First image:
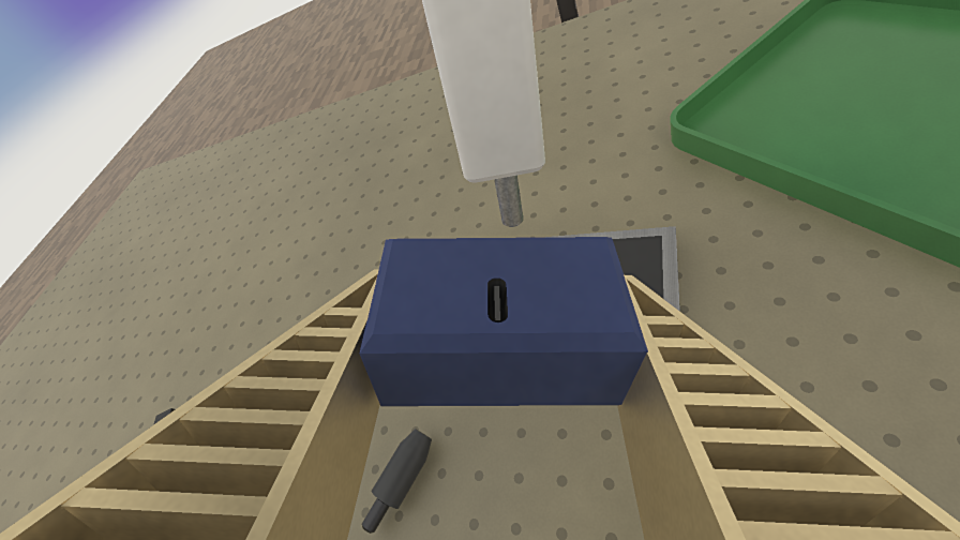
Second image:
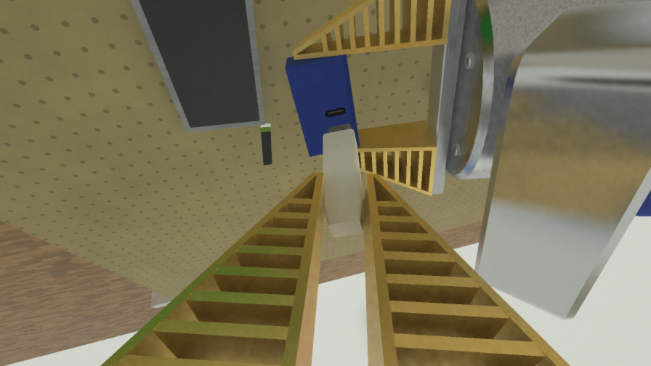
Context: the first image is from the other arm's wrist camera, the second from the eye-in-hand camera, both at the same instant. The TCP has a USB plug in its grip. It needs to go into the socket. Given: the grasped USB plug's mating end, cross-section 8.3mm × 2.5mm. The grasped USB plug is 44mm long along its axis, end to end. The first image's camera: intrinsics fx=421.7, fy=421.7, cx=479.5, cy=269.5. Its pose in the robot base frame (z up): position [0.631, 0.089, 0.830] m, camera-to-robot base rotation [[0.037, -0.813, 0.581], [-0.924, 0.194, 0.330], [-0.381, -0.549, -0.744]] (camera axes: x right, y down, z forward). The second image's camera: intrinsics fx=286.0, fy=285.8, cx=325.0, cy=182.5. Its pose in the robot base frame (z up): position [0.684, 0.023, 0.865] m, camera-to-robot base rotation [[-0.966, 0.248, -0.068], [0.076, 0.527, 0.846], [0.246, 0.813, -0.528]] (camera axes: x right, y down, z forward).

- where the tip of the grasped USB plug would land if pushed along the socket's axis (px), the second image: (335, 109)
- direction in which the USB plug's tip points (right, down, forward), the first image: [0.19, 0.74, 0.64]
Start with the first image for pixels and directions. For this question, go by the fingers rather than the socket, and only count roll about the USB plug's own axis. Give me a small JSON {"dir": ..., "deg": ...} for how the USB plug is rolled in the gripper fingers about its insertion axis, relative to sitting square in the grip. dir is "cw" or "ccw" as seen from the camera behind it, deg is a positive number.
{"dir": "ccw", "deg": 12}
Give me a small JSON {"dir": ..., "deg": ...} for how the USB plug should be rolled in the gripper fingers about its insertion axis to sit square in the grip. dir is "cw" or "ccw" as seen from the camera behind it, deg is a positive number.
{"dir": "cw", "deg": 12}
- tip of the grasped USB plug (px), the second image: (339, 127)
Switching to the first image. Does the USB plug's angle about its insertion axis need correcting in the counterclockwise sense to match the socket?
No.
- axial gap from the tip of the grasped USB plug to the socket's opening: 17.2 mm
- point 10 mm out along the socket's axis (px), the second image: (337, 122)
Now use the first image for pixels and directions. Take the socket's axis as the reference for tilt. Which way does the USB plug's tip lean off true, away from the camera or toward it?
Toward
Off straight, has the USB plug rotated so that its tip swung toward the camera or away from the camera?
Toward the camera
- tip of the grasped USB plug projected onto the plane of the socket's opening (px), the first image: (506, 299)
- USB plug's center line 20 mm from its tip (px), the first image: (480, 23)
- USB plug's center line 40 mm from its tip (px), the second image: (345, 217)
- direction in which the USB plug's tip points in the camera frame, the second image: [-0.01, -0.74, 0.68]
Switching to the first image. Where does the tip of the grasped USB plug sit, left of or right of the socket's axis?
right
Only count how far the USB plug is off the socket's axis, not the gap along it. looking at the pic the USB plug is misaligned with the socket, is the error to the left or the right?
to the right
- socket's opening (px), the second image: (335, 112)
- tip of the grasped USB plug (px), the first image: (510, 208)
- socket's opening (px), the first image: (497, 299)
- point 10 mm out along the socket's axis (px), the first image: (498, 251)
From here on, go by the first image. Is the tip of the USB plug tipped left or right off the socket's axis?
right
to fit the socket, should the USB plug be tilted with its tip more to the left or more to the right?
left
